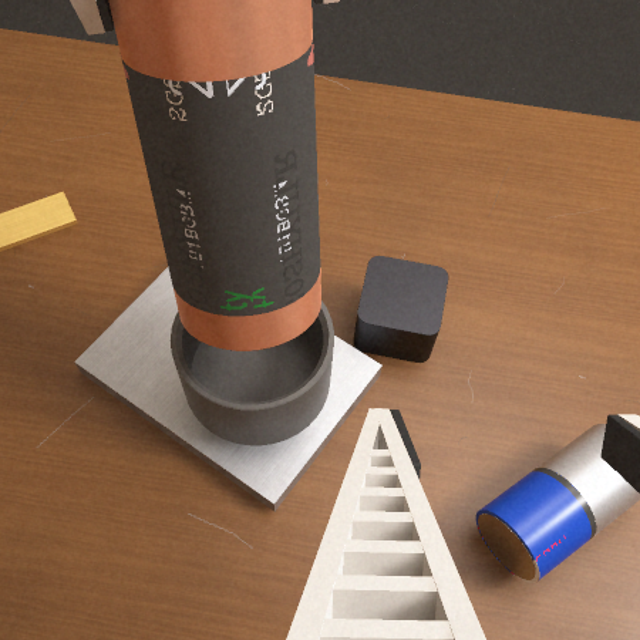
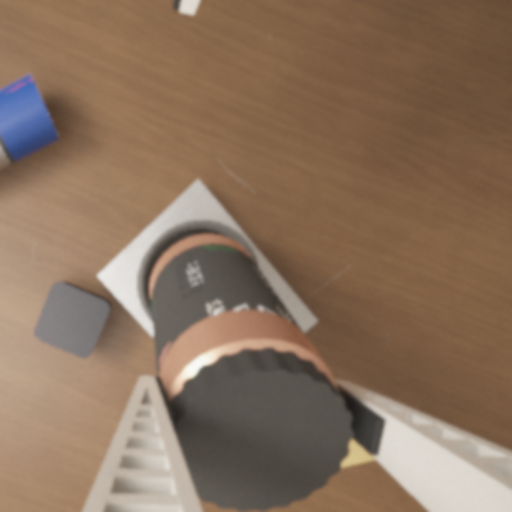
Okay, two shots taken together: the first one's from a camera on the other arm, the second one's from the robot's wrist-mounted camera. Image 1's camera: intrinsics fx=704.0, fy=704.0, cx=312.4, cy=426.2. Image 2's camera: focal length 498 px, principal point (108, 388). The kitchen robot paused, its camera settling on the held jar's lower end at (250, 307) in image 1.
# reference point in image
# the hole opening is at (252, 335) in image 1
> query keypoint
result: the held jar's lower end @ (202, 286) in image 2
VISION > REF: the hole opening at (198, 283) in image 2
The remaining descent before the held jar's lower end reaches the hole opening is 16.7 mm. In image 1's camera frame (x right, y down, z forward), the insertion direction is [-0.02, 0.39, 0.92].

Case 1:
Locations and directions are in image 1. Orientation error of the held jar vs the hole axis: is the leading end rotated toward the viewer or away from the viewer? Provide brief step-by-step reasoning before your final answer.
Leading end at (250, 307)
50 mm back along its center line: (234, 175)
If it were straight, that would be at (240, 212)
The difference has a component of 43.7 px away from the viewer
At about 2.67 px/mm, that's 43.7 / 2.67 = 16.4 mm
Its rear end leans asin(16.4 / 50) = 19° that way, so its leading end points toward the viewer
Final answer: toward

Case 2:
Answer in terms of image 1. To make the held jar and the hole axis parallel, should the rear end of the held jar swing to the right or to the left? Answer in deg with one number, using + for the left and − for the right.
-1

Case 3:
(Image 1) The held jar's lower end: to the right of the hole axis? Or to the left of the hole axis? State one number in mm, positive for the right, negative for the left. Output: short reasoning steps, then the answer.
Leading end at (250, 307), hole at (252, 335)
Gap along the axis ≈ 16.7 mm
Pushed straight in, it lands at (253, 331)
Its miss has a component of 1.3 px to the right
Scale that way ≈ 2.67 px/mm
Offset = 1.3 / 2.67 = 0.5 mm
Final answer: 0.5

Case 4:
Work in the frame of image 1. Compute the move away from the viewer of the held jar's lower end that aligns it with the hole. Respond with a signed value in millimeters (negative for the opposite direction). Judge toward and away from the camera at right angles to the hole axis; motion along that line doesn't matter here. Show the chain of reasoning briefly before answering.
Leading end at (250, 307), hole at (252, 335)
Gap along the axis ≈ 16.7 mm
Pushed straight in, it lands at (253, 331)
Its miss has a component of 3.4 px away from the viewer
Scale that way ≈ 2.31 px/mm
Offset = 3.4 / 2.31 = 1.5 mm
Final answer: -1.5
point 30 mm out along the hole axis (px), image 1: (247, 289)
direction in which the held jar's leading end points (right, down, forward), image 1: [0.04, 0.67, 0.74]
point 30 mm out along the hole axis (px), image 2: (208, 284)
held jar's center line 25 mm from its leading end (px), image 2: (210, 307)
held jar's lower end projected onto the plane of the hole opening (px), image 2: (197, 286)
